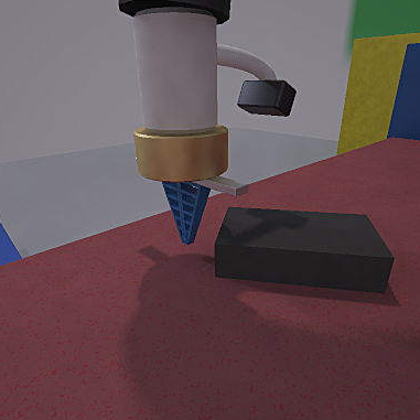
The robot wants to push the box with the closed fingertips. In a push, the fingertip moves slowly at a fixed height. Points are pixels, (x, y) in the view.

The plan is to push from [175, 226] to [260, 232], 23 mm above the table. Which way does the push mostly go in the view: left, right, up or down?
right

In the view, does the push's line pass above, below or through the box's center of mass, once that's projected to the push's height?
Through it

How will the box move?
It slides along with almost no turn.
